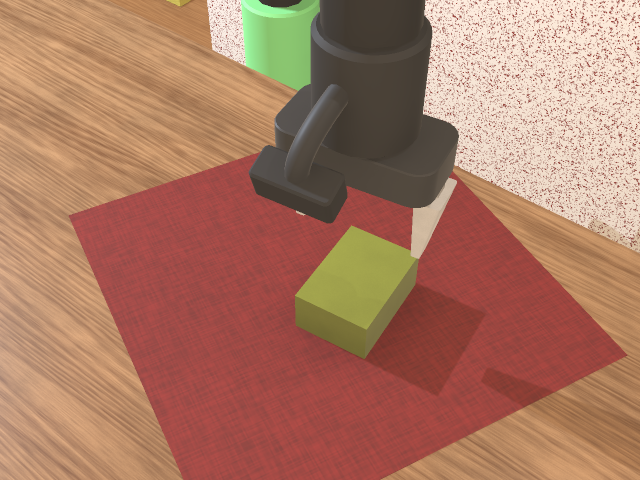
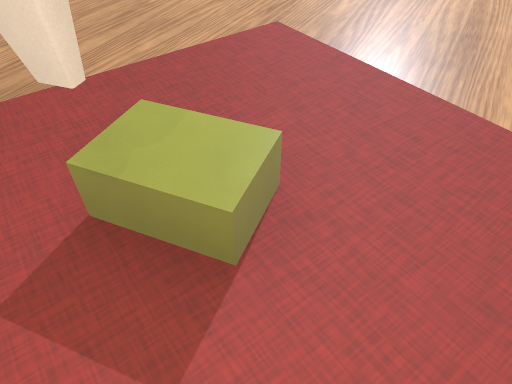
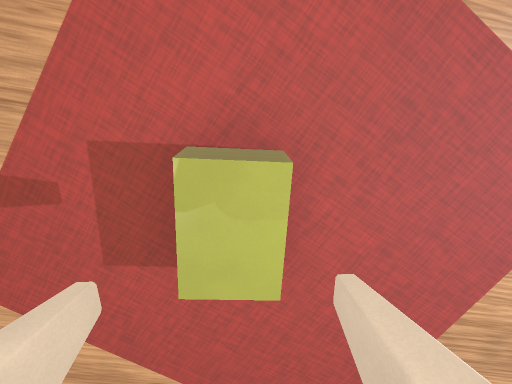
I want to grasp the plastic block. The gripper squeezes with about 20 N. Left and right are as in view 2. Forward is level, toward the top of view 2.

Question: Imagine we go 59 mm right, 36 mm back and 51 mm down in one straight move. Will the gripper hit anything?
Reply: No
